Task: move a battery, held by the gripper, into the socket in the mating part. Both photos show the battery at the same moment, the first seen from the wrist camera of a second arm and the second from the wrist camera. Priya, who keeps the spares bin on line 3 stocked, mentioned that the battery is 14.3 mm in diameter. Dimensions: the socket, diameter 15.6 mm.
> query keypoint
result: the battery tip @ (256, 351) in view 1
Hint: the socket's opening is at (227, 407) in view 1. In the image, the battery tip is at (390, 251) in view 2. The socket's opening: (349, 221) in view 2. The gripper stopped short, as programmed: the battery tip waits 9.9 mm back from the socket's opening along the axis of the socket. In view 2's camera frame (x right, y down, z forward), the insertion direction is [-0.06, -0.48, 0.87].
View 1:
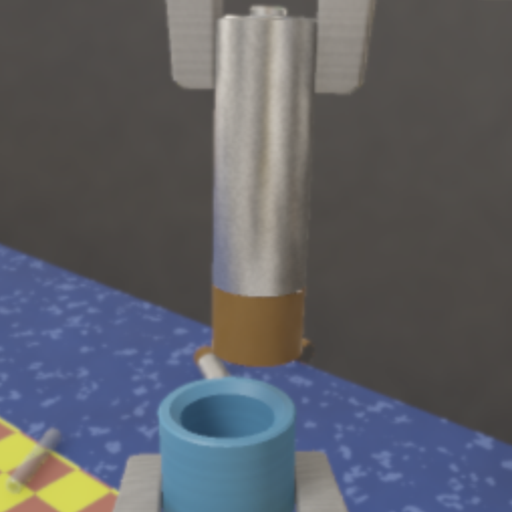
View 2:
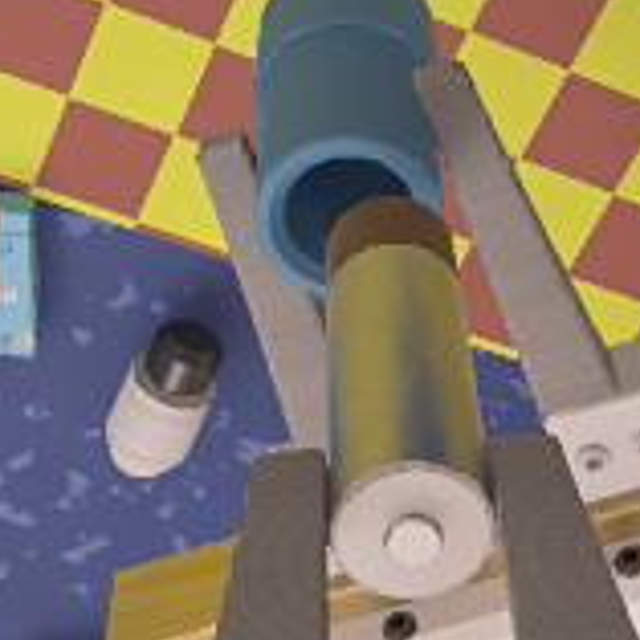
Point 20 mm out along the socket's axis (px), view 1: (225, 294)
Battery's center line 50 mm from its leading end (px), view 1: (267, 17)
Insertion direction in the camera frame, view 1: [0.02, 0.92, 0.39]
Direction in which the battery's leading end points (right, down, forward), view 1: [-0.01, 0.94, 0.33]
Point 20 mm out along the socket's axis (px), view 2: (350, 318)
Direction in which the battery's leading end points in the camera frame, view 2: [-0.07, -0.42, 0.90]
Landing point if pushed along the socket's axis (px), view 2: (387, 206)
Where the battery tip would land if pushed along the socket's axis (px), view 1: (256, 406)
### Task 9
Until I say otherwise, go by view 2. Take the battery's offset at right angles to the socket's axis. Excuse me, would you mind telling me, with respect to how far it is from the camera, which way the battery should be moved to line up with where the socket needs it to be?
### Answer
Farther from the camera
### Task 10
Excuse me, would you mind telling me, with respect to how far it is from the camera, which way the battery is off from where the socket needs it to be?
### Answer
Too near the camera
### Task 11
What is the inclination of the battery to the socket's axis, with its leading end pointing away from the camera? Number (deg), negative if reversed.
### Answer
4
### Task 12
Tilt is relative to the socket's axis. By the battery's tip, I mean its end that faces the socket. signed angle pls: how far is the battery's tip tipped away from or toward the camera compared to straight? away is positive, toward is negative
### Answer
+4°
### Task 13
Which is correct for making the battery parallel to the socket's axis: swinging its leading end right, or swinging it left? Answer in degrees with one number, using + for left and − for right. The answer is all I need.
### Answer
-1
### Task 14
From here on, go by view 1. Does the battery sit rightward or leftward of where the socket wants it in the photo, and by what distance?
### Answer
Rightward, 4.9 mm
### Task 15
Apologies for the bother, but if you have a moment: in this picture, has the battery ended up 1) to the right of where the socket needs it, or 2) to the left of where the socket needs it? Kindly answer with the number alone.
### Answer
1
